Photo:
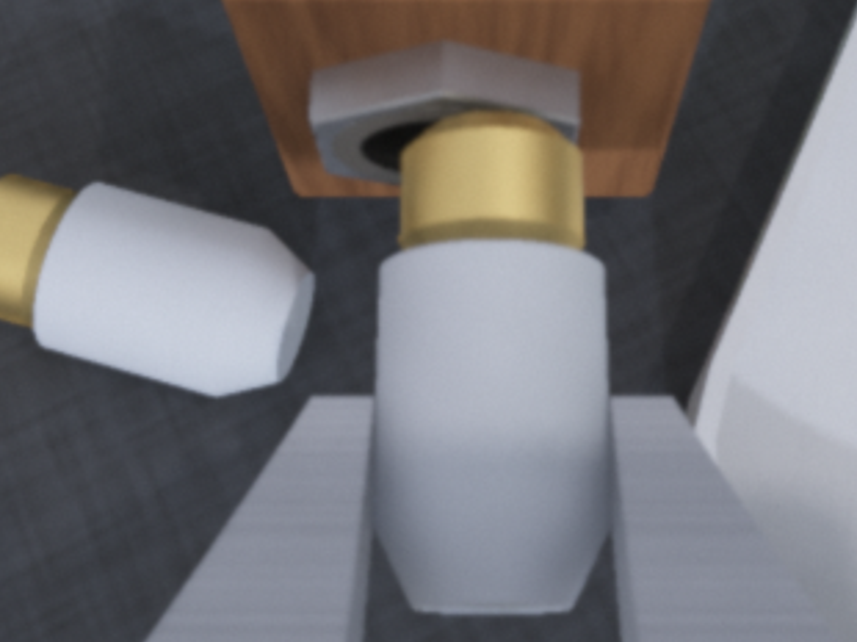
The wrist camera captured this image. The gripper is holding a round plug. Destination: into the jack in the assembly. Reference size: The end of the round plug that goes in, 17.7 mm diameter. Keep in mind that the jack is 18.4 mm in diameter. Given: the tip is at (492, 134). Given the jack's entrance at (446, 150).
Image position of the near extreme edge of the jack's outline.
(445, 118)
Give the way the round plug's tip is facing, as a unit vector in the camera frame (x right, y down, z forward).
[0.00, -0.90, 0.43]
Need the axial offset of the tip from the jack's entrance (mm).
1.6 mm
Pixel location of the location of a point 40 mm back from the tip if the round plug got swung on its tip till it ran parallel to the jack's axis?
(492, 562)
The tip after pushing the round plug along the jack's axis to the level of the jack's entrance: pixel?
(492, 118)
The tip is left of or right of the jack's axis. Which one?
Right
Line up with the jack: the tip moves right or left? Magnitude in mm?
Left, 4.6 mm
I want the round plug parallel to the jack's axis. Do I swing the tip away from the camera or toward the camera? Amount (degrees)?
0°
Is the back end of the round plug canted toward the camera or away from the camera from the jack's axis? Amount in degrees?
0°
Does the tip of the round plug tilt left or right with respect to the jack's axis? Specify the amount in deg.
0°
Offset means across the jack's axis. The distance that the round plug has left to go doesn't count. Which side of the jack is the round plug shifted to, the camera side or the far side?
The camera side, 9.3 mm.
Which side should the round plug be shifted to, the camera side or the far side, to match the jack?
The far side, 9.3 mm.
